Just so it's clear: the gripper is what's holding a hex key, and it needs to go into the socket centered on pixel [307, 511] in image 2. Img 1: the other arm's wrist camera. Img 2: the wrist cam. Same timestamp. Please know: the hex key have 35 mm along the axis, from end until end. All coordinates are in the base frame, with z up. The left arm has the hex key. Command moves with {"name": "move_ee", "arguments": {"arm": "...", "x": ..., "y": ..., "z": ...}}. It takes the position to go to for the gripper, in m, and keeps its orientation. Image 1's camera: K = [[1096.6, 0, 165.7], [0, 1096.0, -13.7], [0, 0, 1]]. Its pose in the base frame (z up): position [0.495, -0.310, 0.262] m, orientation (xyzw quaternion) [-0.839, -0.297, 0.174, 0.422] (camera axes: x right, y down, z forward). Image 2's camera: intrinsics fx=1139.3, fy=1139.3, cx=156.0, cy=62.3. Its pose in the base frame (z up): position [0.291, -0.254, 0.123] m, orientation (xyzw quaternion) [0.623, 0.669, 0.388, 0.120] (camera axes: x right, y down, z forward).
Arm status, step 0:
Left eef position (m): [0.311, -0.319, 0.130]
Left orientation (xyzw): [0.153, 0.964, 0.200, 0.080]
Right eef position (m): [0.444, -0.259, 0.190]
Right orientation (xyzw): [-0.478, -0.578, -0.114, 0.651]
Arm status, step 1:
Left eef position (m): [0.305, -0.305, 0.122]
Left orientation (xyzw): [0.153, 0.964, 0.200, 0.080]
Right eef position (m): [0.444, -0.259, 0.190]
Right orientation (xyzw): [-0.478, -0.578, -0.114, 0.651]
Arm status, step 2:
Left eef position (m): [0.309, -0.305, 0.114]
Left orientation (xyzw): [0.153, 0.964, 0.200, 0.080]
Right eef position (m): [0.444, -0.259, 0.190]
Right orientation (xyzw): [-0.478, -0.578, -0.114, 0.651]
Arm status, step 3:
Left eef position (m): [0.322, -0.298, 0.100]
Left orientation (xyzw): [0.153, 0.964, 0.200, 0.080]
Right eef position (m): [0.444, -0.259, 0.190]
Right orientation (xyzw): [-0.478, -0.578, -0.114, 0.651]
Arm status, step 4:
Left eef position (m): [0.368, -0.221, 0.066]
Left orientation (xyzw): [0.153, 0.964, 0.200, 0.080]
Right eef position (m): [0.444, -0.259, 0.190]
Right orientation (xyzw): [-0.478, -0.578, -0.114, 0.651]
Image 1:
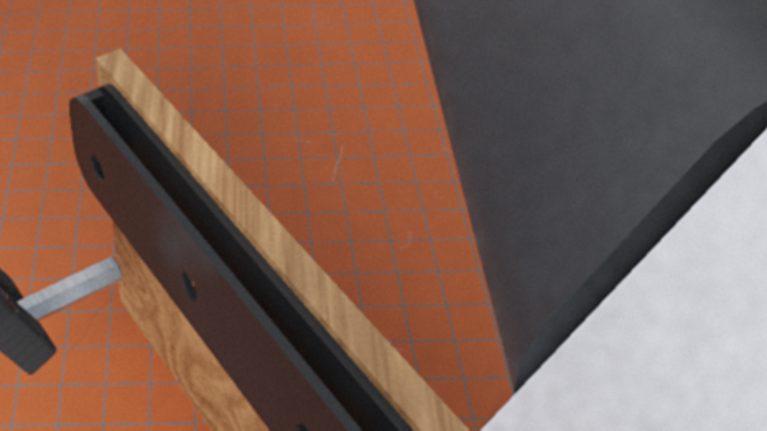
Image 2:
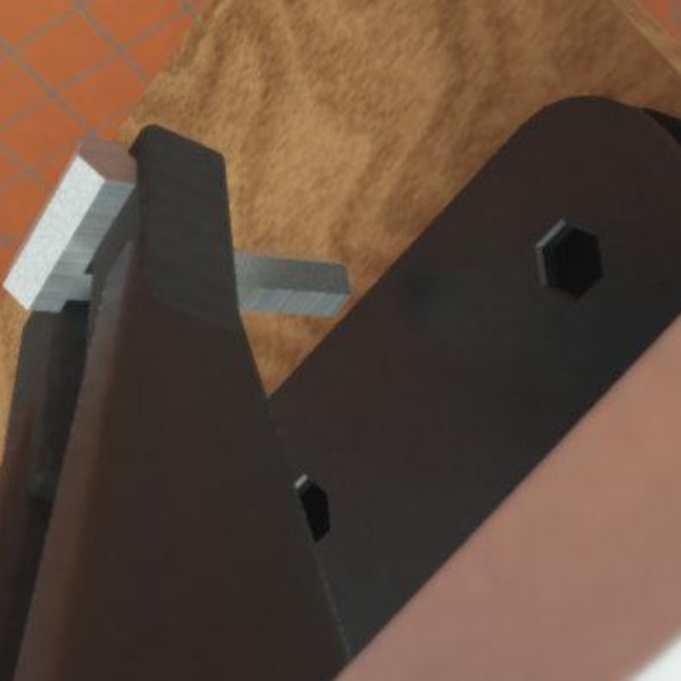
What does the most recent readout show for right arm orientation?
[-0.478, -0.578, -0.114, 0.651]

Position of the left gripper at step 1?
[0.305, -0.305, 0.122]

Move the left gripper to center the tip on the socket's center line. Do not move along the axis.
{"name": "move_ee", "arguments": {"arm": "left", "x": 0.388, "y": -0.228, "z": 0.078}}

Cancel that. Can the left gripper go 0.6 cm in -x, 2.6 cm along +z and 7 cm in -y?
{"name": "move_ee", "arguments": {"arm": "left", "x": 0.362, "y": -0.291, "z": 0.092}}
